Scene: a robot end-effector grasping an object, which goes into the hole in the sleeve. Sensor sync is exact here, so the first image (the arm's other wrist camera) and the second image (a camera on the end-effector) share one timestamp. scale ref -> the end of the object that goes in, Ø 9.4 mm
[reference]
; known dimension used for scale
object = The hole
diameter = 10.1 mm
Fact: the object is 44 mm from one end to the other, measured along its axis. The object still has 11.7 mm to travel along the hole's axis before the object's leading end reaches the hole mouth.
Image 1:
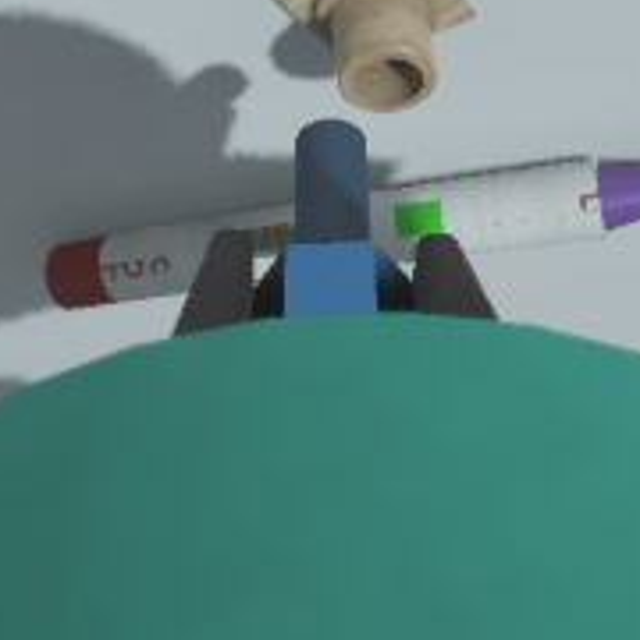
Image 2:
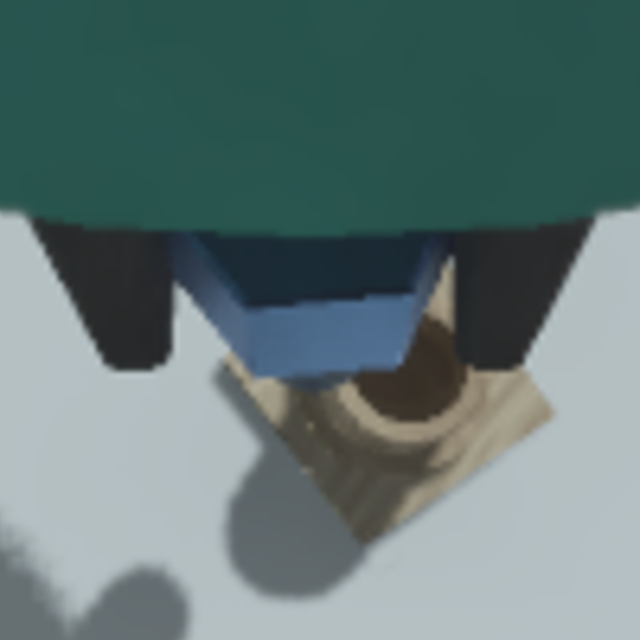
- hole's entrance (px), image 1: (387, 83)
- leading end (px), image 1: (330, 144)
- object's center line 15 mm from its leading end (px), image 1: (332, 229)
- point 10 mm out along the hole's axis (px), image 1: (395, 138)
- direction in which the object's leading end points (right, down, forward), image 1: [0.01, -0.82, 0.57]
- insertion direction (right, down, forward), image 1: [-0.04, -0.88, 0.47]
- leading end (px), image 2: (313, 337)
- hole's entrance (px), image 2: (409, 367)
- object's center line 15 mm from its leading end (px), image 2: (313, 290)
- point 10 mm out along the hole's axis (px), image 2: (422, 355)
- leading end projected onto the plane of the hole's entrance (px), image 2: (306, 352)
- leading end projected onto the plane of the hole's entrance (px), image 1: (325, 78)

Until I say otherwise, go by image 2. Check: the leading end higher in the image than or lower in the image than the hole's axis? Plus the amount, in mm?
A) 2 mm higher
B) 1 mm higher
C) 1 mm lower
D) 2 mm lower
B

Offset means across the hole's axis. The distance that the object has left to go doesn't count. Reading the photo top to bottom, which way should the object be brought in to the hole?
Toward the bottom

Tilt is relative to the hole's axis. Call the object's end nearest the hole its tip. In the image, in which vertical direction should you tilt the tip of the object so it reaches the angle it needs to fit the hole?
Up

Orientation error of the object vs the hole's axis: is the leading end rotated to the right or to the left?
right

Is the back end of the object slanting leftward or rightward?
It slants leftward.

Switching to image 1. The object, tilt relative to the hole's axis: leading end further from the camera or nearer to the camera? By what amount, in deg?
further, 7°

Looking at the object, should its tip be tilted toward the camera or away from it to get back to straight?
toward

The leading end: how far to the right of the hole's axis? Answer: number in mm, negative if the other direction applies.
-9
